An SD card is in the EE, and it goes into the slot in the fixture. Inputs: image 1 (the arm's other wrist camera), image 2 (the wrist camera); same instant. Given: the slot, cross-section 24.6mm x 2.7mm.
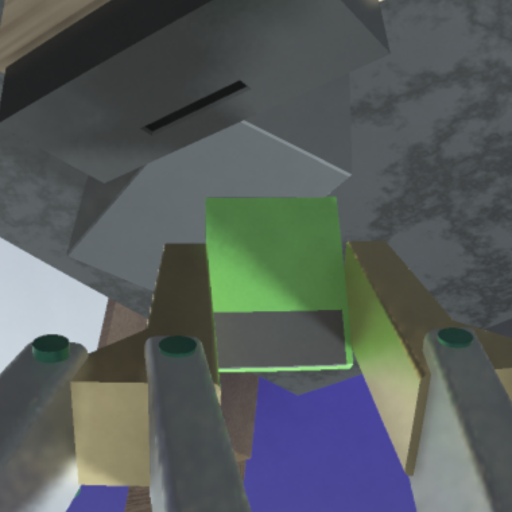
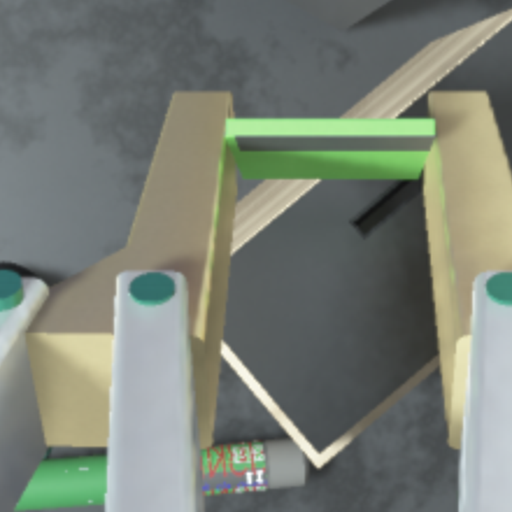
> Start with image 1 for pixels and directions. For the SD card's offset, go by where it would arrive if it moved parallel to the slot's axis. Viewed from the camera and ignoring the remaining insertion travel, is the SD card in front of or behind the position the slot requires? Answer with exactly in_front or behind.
in_front
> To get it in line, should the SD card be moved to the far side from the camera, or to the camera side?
To the far side from the camera, 1.5 mm.
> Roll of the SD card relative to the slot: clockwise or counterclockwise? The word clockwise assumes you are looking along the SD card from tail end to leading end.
clockwise
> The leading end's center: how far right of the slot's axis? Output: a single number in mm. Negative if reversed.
13.9
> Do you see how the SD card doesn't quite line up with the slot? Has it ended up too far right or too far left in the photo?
It's ended up too far right.
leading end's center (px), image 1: (270, 199)
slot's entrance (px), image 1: (193, 109)
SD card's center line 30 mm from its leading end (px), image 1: (280, 357)
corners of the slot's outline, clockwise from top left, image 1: (143, 128), (239, 82), (247, 88), (152, 134)
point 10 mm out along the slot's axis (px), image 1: (194, 151)
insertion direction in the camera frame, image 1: [0.00, -0.84, 0.54]
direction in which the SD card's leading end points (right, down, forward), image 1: [0.00, -0.84, 0.54]
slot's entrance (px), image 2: (419, 177)
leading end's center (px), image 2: (330, 171)
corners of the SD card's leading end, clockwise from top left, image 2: (243, 164), (417, 164), (417, 179), (243, 179)
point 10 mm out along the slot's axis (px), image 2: (424, 166)
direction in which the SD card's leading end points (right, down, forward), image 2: [0.00, 0.17, 0.98]
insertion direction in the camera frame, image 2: [0.00, 0.17, 0.98]
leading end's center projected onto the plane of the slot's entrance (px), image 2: (330, 194)
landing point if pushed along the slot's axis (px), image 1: (263, 101)
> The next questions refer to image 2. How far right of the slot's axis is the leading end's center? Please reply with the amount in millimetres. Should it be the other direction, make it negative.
-13.8
